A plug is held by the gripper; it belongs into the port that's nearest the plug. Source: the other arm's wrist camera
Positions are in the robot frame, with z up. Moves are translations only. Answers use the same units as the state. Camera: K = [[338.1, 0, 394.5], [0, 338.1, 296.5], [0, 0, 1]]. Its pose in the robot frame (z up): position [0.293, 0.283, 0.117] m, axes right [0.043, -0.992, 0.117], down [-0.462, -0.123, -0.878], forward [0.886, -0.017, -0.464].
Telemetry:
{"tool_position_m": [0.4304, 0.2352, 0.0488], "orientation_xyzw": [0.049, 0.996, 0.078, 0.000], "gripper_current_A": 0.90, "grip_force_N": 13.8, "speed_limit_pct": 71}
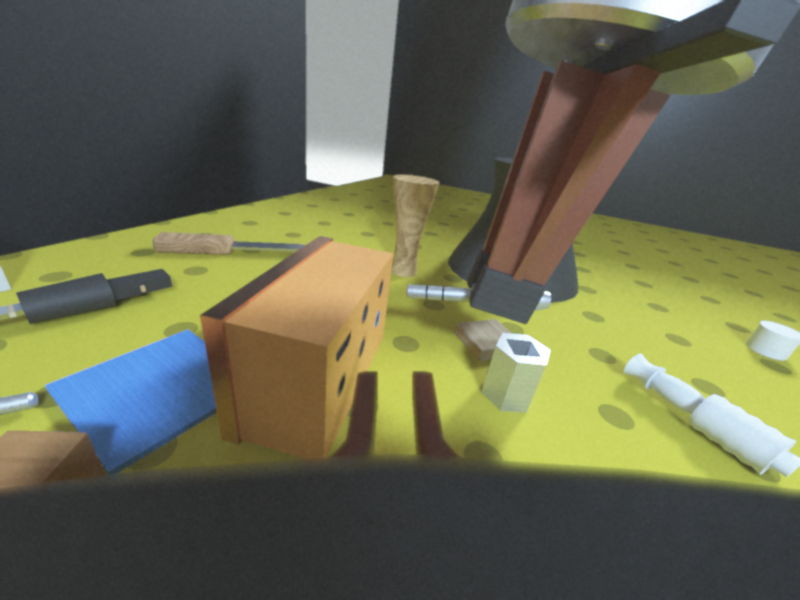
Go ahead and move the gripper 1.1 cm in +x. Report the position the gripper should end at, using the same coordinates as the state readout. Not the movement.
[0.4414, 0.2352, 0.0488]
